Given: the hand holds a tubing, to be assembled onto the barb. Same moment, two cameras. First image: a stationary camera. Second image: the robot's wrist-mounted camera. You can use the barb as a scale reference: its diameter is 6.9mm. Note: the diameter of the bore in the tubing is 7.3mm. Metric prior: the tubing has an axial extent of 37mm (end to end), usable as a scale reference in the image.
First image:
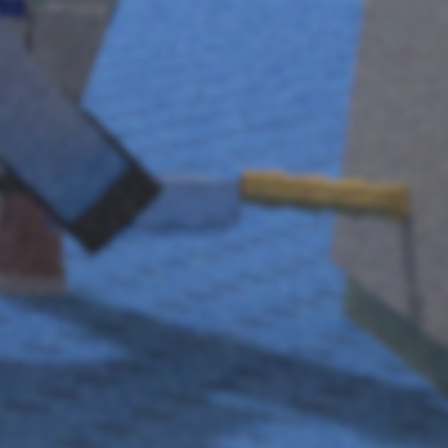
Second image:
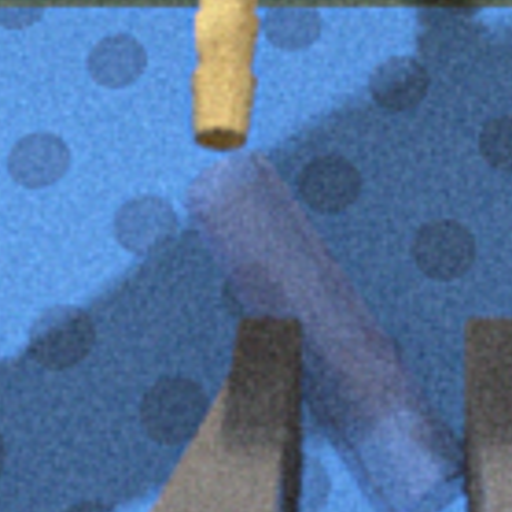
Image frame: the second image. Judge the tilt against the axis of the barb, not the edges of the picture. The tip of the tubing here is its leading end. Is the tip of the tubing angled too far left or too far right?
Too far left
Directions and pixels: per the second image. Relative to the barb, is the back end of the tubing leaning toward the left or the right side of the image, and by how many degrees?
Toward the right side, 33 degrees
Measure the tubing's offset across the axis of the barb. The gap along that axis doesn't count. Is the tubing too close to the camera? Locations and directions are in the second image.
No.
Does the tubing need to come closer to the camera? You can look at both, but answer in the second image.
Yes.
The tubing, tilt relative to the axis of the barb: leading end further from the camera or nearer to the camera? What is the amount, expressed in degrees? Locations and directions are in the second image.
Further, 5 degrees
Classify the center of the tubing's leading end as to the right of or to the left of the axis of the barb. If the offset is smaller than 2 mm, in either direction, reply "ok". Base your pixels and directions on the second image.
ok
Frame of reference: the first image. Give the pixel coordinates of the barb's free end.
(240, 186)
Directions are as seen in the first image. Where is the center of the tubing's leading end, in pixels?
(222, 206)
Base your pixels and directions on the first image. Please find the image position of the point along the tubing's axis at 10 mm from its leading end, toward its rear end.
(180, 206)
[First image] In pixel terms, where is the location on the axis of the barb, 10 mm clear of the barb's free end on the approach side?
(181, 180)
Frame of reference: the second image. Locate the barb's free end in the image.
(220, 139)
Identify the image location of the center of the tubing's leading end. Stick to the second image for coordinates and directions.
(223, 180)
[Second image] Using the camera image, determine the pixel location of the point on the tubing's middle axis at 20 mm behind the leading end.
(330, 343)
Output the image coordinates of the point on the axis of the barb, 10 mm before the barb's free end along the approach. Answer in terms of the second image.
(214, 235)
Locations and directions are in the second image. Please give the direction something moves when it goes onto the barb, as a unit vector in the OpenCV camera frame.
[0.00, -0.81, 0.59]
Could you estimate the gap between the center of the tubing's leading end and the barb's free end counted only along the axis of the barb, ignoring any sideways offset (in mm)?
2.6 mm
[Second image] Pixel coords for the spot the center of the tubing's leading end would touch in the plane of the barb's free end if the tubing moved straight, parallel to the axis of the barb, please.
(224, 155)
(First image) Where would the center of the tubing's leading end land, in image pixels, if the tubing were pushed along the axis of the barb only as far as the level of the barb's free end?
(238, 208)
